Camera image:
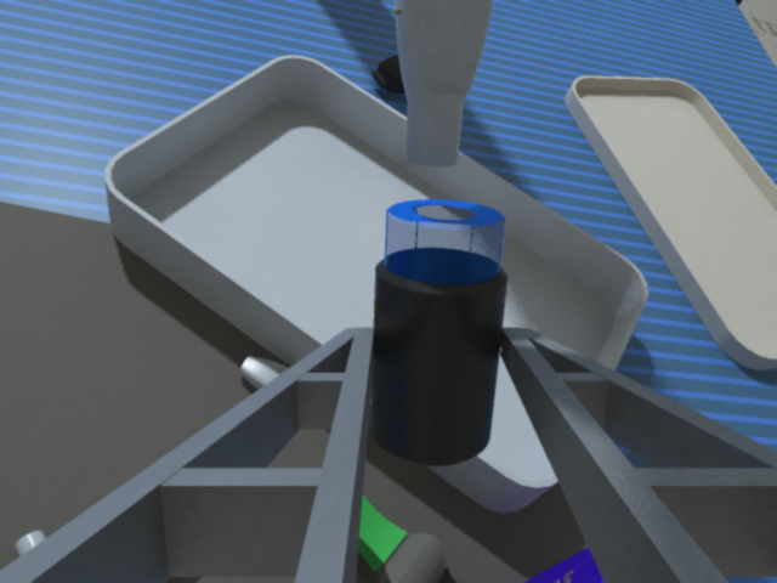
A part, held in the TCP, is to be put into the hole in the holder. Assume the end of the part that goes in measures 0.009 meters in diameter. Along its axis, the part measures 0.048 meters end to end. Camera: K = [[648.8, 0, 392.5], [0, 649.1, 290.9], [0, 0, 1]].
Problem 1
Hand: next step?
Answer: Shift the part 3 mm right and 2 mm closer to the camera. Then push it straight in.
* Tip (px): x=430, y=162
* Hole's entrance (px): x=445, y=212
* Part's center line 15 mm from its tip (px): x=438, y=67
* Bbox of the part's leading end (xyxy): [405, 157, 456, 166]
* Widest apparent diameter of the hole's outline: 57 px
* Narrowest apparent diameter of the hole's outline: 13 px
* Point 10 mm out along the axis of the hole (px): x=449, y=152
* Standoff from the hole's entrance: 8 mm
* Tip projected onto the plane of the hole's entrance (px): x=427, y=208
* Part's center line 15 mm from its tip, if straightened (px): x=436, y=67
